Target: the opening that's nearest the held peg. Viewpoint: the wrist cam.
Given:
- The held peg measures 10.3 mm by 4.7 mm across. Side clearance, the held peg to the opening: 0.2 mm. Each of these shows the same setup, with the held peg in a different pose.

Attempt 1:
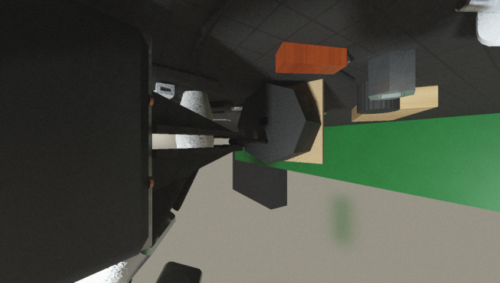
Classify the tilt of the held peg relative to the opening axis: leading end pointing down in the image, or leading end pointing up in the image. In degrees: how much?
0.0 deg
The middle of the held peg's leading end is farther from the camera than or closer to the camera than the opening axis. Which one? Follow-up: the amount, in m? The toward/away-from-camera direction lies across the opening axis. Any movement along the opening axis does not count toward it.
0.000 m
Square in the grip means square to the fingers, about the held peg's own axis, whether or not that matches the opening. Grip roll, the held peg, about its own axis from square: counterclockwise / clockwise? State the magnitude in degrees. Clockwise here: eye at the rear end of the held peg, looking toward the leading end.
0.0 deg
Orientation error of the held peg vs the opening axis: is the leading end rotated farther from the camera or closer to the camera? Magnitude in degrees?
0.0 deg
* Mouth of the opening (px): (263, 141)
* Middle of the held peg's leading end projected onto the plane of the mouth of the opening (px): (263, 141)
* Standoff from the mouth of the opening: 0.002 m

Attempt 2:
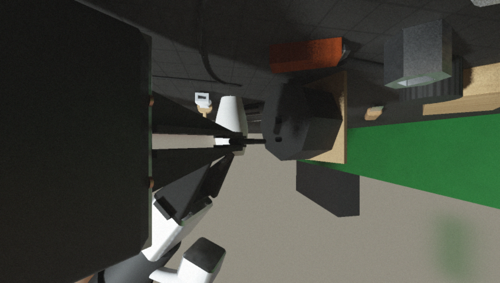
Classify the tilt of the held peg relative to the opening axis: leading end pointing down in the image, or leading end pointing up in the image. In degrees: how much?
Down, 0.1 deg
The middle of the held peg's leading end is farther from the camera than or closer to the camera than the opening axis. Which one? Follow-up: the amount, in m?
Farther, 0.001 m
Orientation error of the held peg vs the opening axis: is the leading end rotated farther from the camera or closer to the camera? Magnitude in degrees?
Farther, 21.6 deg
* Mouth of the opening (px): (278, 139)
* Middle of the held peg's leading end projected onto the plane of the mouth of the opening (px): (277, 141)
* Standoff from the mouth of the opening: 0.018 m

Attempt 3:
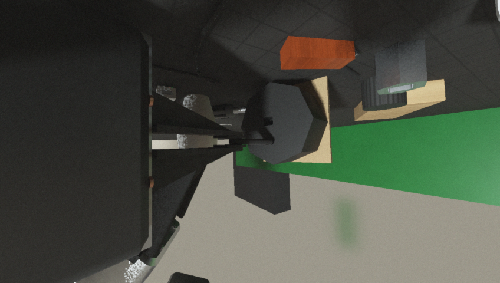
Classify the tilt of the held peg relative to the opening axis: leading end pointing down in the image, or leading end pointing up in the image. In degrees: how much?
Down, 0.6 deg
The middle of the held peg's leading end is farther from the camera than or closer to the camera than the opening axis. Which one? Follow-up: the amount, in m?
Closer, 0.002 m
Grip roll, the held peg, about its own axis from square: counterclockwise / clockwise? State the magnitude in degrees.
Counterclockwise, 0.1 deg
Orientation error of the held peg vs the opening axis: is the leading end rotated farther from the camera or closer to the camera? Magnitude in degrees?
Closer, 17.0 deg
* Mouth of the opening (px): (268, 142)
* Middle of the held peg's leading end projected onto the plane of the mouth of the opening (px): (270, 141)
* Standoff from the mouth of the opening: 0.003 m
